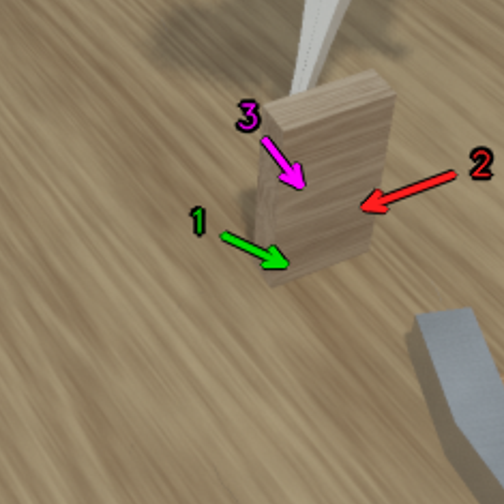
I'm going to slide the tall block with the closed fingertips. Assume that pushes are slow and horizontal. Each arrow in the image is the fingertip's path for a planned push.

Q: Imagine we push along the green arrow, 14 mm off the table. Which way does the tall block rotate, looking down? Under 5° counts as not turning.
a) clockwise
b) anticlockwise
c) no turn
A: b

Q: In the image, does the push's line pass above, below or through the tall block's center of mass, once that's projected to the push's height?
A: Below it

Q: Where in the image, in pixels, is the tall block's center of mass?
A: (319, 183)

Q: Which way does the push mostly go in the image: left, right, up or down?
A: right

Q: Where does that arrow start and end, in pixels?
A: From (224, 235) to (283, 264)
